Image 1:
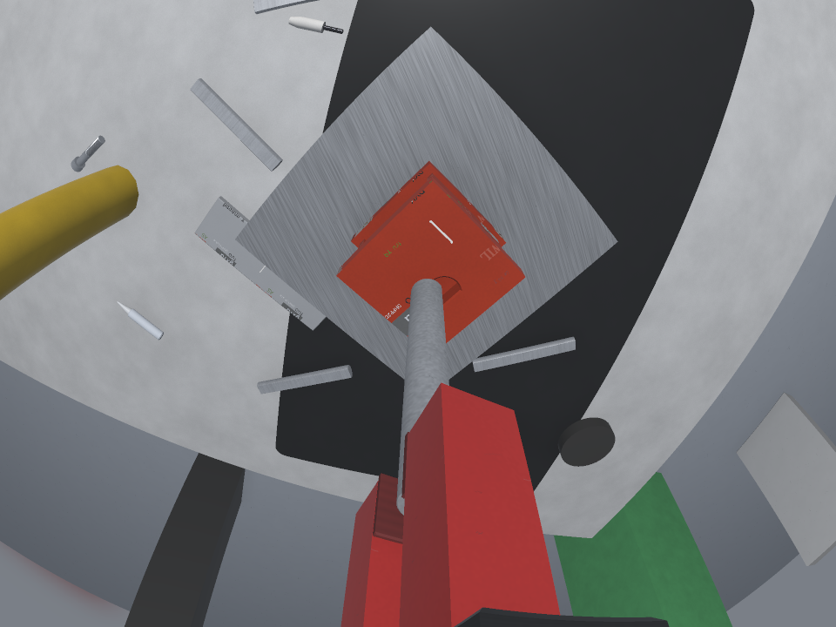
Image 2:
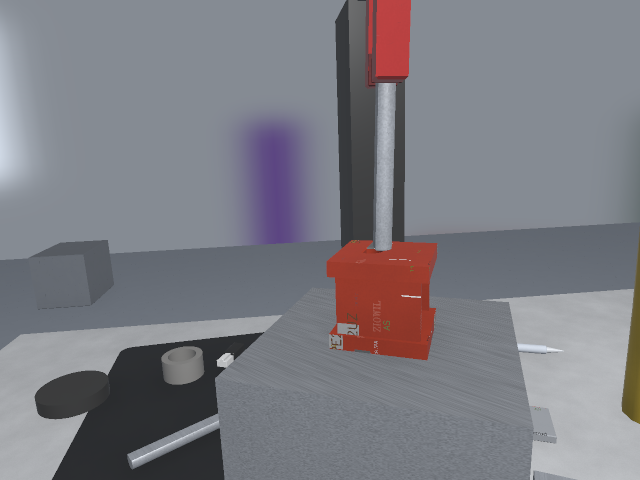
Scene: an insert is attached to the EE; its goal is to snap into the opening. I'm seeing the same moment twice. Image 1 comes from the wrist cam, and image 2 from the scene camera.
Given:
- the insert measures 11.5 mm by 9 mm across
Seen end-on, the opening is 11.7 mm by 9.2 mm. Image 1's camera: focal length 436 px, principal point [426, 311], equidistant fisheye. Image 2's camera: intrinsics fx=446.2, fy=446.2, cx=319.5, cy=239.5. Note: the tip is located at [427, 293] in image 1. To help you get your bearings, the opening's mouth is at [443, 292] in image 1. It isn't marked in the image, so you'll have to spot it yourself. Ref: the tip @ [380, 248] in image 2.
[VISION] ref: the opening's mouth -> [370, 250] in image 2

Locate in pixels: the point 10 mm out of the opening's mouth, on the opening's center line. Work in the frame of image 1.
[445, 305]
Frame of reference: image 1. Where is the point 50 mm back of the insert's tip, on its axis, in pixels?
[427, 376]
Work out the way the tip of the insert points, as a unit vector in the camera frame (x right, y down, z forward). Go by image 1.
[0.00, -0.46, 0.89]
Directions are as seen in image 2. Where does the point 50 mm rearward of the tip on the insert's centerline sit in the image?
[382, 150]
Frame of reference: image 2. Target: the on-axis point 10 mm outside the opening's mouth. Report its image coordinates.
[370, 231]
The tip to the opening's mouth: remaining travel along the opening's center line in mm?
0.3 mm
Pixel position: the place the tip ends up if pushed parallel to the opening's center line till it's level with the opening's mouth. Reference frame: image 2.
[380, 248]
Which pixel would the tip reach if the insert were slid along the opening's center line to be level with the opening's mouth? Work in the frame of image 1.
[427, 293]
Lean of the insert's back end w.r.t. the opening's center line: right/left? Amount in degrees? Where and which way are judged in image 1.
left, 1 degree
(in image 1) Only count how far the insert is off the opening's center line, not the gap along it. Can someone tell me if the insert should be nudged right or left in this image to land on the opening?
It should be nudged right.
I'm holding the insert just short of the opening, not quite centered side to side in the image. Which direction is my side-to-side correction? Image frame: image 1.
Rightward.
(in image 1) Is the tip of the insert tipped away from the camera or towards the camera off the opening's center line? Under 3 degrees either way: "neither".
neither
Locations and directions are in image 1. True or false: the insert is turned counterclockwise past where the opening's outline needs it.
True
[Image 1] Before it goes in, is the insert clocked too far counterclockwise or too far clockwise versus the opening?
counterclockwise
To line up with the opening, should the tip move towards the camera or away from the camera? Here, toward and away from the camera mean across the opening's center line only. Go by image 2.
towards
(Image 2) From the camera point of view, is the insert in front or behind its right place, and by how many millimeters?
Behind, 3.3 mm
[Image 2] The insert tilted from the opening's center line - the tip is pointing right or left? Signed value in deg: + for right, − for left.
-1
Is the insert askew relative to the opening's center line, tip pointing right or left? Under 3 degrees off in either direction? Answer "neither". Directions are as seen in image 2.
neither
